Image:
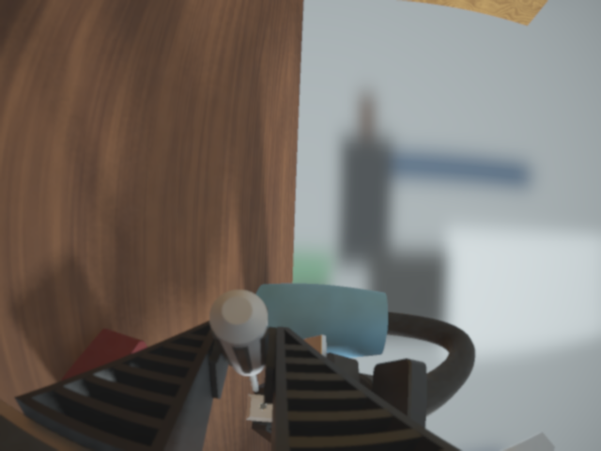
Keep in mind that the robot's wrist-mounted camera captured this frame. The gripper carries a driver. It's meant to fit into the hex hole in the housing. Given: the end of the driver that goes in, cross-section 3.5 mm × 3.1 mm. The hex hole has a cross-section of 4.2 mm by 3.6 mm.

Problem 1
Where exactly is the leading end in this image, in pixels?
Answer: [255, 389]
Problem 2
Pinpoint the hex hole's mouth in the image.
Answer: [263, 406]
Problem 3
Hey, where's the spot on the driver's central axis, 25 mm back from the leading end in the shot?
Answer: [254, 383]
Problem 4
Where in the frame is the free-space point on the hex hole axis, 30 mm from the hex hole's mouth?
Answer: [264, 404]
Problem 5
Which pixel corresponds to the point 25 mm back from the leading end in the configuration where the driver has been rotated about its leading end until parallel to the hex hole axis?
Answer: [254, 384]
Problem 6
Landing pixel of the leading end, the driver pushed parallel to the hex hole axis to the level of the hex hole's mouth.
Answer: [255, 389]
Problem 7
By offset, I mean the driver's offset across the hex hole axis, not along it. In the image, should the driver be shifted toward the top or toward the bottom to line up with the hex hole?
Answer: Toward the bottom
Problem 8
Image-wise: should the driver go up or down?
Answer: Down
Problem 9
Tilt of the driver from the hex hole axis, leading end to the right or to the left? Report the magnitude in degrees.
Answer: right, 1°
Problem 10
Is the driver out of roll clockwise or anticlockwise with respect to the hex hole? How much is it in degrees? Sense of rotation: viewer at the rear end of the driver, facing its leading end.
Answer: Unclear from this view: probably between 9° clockwise and 31° anticlockwise. I'd look again from closer, or from another side.
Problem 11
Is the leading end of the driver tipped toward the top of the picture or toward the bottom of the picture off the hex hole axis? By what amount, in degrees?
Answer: down, 1°
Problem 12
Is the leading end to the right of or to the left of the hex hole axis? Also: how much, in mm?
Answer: left, 5 mm
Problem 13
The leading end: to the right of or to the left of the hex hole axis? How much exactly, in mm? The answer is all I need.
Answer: left, 5 mm
